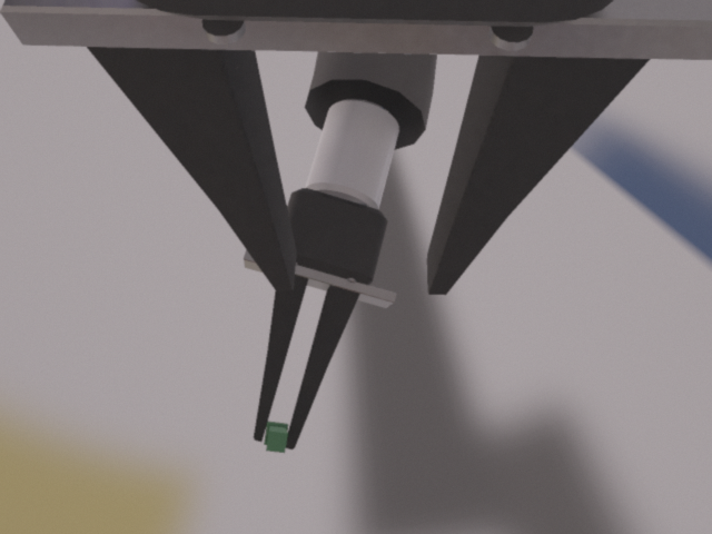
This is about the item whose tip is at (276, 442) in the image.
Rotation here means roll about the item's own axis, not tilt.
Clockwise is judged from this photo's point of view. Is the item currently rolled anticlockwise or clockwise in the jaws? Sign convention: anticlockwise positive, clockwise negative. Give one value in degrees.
7

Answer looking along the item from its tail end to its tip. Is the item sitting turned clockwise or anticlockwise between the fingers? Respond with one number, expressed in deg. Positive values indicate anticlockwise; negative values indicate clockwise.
-7

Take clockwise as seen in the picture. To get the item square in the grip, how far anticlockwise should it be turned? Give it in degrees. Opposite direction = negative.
-7
